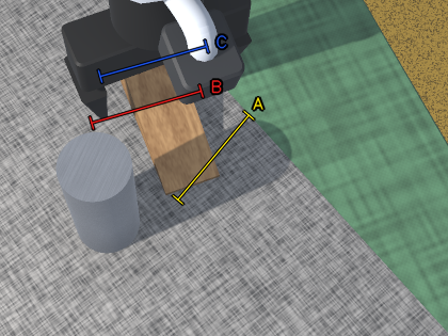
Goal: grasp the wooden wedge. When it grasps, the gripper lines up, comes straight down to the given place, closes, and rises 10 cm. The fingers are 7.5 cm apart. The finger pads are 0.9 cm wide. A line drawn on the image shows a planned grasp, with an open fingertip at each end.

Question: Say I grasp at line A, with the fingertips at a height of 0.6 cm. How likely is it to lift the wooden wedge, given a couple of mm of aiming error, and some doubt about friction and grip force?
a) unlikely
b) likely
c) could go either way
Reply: a
